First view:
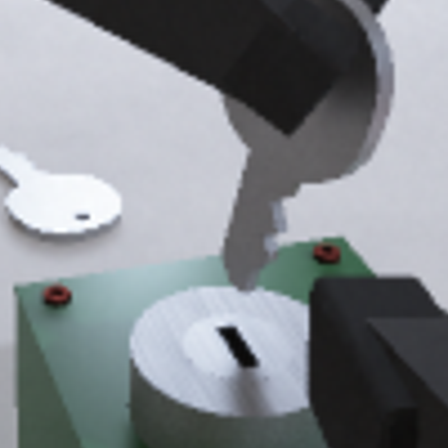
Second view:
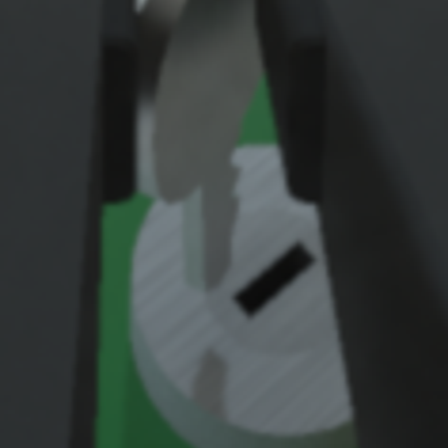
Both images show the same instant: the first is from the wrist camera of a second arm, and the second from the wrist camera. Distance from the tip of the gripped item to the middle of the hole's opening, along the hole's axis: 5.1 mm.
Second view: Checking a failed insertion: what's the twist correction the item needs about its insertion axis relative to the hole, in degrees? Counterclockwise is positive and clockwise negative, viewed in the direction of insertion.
-22°

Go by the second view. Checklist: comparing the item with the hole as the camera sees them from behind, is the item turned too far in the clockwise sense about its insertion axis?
No

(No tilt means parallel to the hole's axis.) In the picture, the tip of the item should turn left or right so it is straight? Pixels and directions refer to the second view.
left

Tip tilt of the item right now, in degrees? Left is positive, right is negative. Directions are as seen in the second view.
-5°

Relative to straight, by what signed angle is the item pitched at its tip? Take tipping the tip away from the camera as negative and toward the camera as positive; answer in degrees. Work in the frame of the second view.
+9°

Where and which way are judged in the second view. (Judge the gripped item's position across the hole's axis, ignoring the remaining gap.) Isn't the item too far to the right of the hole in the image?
No

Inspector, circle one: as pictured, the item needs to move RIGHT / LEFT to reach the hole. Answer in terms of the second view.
Right

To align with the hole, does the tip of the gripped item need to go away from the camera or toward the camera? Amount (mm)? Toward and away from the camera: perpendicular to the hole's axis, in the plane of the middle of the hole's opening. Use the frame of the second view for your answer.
2.7 mm away

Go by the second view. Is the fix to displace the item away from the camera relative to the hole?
Yes

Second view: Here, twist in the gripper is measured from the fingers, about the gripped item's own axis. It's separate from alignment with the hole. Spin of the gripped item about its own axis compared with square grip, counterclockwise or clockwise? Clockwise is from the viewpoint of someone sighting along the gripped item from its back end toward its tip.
Clockwise
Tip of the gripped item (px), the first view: [242, 287]
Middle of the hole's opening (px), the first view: [237, 346]
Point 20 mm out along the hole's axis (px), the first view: [245, 218]
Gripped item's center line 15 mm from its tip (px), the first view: [268, 195]
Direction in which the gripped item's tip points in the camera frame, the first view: [-0.17, 0.90, 0.41]
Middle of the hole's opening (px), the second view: [274, 279]
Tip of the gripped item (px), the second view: [215, 271]
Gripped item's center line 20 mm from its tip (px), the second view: [212, 136]
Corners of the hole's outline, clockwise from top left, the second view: [230, 297], [298, 239], [318, 260], [249, 320]
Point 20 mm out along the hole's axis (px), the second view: [292, 182]
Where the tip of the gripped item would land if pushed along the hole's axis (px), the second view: [213, 293]
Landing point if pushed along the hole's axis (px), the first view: [240, 318]
